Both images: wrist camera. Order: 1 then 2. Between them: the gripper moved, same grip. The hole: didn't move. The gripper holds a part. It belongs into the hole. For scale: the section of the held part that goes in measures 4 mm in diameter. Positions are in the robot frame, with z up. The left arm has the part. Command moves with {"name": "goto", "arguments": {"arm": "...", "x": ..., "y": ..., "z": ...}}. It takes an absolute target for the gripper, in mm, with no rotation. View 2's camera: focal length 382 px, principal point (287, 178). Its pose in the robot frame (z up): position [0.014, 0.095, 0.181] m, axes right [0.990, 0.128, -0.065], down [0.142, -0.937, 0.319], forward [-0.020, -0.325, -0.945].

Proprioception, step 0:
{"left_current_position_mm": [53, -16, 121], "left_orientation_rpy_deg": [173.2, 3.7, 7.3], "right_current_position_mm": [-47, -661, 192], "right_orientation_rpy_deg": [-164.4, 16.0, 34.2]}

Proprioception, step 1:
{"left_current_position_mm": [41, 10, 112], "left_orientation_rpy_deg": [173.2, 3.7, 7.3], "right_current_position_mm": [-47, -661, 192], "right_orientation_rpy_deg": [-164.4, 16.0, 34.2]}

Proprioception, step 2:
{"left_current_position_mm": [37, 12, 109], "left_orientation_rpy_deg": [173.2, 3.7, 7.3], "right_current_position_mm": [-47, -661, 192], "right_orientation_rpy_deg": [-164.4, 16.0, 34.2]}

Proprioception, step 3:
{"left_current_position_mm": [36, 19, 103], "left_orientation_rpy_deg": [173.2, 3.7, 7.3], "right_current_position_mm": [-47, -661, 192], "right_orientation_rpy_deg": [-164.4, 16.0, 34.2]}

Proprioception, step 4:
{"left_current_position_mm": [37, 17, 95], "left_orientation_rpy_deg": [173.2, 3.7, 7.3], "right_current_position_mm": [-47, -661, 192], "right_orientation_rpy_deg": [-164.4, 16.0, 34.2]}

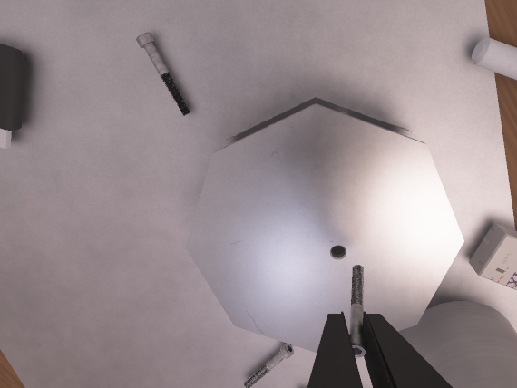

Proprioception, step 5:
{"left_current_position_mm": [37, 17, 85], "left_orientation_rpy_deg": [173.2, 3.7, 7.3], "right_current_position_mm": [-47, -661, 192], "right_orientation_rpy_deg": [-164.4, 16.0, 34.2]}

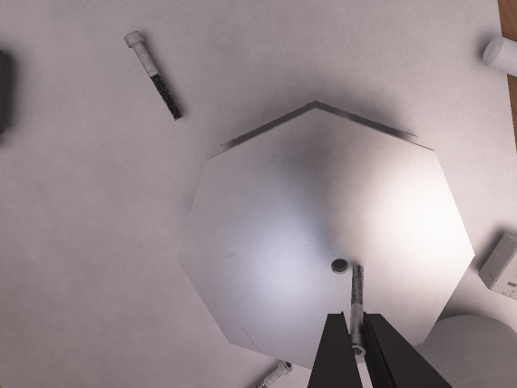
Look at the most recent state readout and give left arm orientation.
[173.2, 3.7, 7.3]
